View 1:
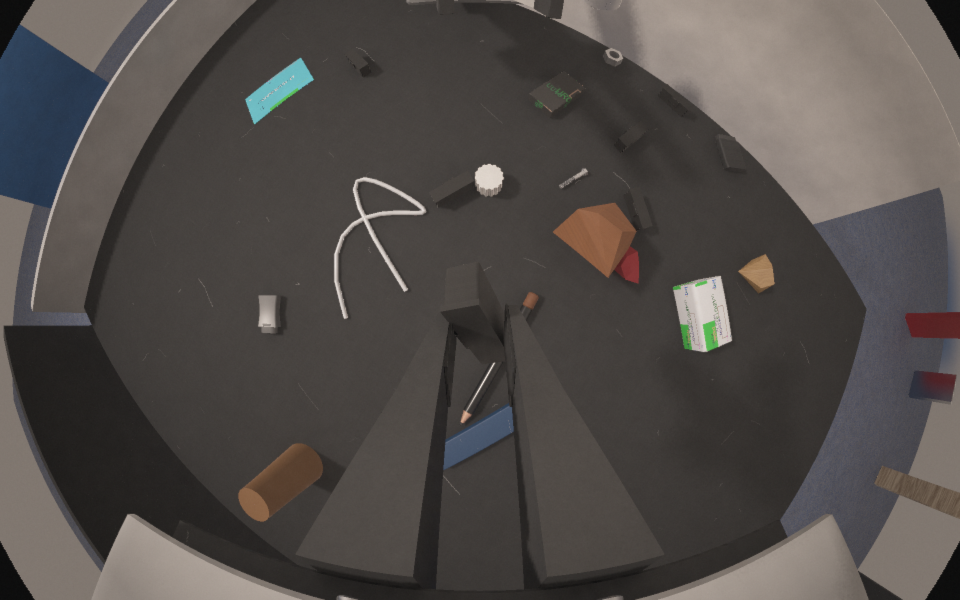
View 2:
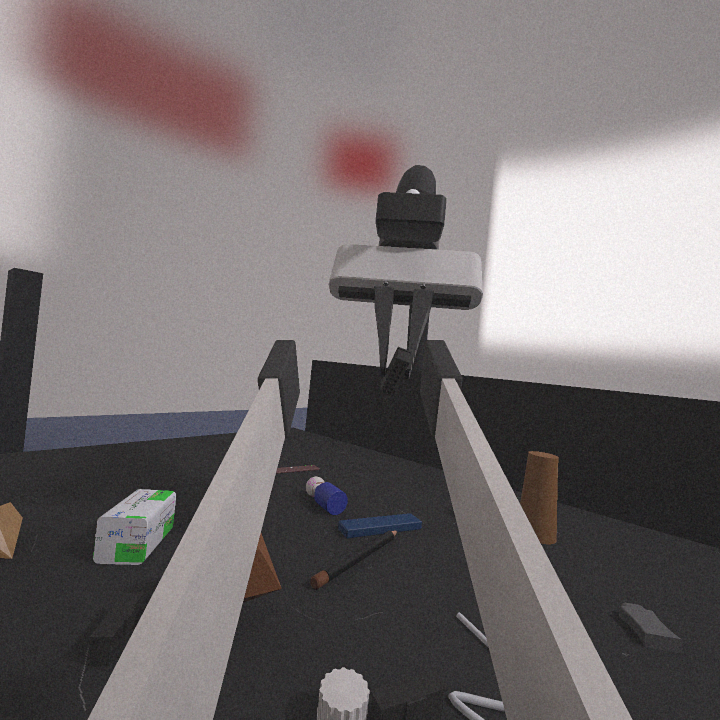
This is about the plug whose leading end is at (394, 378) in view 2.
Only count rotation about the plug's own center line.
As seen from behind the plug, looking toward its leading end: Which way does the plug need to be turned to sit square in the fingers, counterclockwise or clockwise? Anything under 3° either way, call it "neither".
Clockwise
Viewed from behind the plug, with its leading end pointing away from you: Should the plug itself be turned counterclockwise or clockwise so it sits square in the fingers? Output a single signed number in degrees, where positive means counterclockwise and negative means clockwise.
-18
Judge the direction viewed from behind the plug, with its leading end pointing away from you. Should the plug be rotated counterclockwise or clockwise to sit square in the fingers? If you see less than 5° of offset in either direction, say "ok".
Clockwise
